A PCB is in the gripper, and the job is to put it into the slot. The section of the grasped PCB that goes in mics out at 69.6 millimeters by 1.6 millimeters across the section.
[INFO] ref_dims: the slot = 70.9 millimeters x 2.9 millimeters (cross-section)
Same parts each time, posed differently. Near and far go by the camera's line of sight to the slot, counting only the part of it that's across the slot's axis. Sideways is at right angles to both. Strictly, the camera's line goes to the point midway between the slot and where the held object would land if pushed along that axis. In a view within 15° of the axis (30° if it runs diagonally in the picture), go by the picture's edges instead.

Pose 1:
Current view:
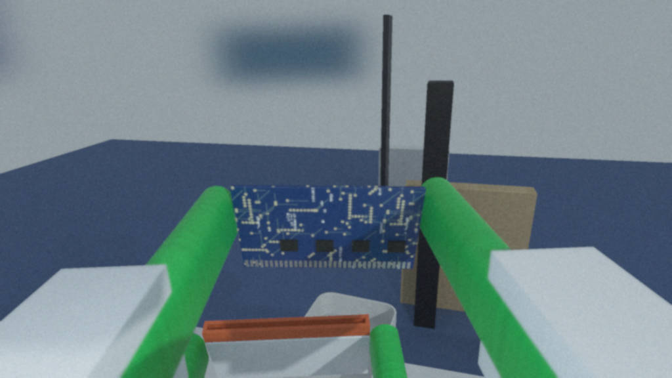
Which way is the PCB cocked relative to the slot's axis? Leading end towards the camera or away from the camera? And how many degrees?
Towards, 2°
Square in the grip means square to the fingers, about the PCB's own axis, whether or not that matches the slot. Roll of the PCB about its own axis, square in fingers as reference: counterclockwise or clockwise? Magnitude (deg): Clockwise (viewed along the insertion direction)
Clockwise, 3°
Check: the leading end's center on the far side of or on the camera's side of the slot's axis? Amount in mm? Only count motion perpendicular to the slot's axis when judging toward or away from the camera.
Far side, 3.1 mm
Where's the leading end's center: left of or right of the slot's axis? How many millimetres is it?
Right, 20.1 mm
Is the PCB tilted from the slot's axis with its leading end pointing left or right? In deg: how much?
Left, 2°
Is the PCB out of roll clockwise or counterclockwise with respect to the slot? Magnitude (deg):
Clockwise, 3°
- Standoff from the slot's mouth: 30.4 mm

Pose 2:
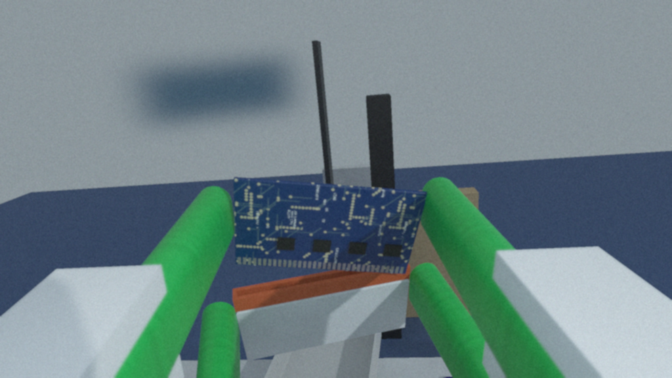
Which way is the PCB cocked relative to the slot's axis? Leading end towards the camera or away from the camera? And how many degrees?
0°
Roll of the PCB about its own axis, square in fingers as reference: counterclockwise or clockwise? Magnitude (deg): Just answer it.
0°
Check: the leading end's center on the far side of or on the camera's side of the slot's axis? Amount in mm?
Far side, 0.2 mm
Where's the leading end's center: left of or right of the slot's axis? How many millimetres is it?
Left, 0.3 mm
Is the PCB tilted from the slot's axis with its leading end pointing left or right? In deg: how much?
Left, 8°
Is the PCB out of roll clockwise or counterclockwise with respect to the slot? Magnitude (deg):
Clockwise, 11°
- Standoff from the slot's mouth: 5.2 mm

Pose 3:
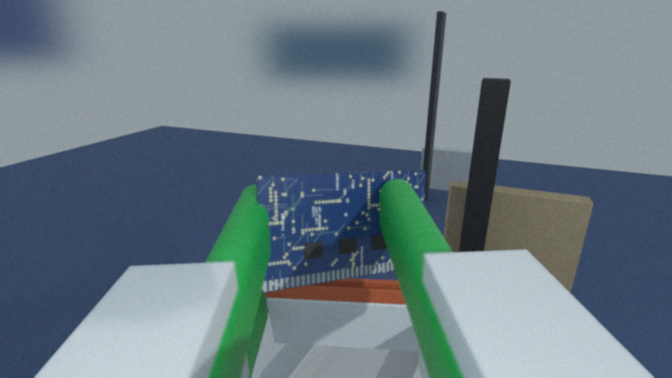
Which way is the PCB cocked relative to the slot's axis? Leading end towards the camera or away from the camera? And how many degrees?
Towards, 31°
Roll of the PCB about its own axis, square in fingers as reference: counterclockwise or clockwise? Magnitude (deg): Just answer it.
Counterclockwise, 25°
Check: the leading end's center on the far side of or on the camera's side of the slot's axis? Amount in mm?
Camera's side, 4.3 mm
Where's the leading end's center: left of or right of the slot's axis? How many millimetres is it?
Left, 2.7 mm
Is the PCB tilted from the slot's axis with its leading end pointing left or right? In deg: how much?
Right, 1°
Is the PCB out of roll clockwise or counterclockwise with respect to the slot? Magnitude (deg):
Counterclockwise, 31°
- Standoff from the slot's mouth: 9.0 mm

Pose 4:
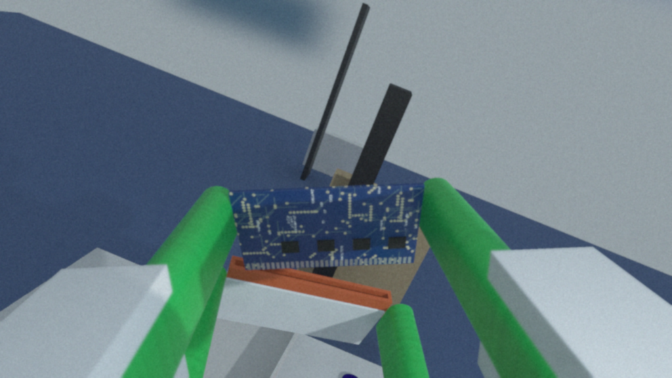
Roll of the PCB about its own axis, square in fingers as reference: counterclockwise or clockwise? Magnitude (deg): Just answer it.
0°
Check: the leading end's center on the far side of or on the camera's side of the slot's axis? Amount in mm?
Camera's side, 1.3 mm
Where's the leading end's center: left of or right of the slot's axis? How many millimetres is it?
Right, 2.3 mm
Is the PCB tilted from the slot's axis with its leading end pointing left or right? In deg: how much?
Right, 22°
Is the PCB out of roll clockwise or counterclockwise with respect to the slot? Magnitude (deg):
Counterclockwise, 1°
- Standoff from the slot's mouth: 14.0 mm

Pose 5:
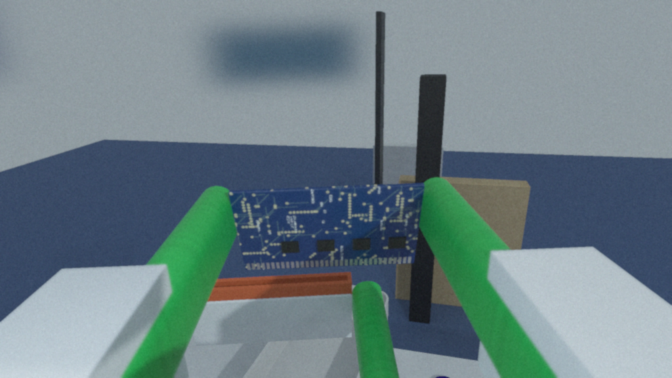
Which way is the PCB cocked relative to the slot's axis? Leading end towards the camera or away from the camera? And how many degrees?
0°
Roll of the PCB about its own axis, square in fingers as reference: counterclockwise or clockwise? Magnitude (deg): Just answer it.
0°
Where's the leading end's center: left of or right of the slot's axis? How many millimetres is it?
Right, 27.7 mm
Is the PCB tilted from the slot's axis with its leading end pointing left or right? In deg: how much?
0°
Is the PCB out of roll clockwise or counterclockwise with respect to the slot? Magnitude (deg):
Clockwise, 1°
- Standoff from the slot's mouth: 9.4 mm

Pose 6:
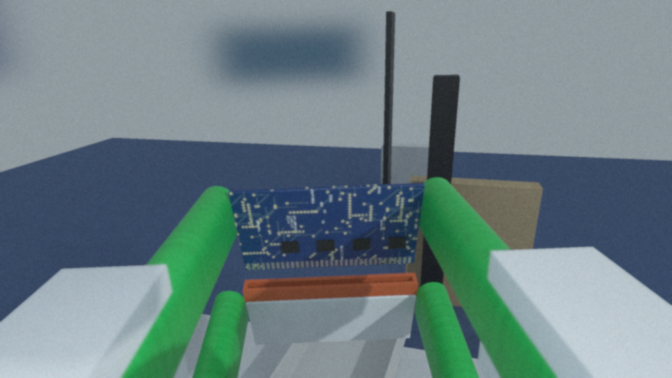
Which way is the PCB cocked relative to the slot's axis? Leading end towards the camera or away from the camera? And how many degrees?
0°
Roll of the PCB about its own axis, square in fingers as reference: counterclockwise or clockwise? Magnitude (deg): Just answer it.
0°
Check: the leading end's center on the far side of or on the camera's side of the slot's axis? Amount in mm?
0.0 mm
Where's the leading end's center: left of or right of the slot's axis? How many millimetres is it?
0.0 mm
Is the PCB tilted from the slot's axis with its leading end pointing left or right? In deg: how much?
0°
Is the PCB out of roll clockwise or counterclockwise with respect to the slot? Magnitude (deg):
0°
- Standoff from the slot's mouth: 10.3 mm
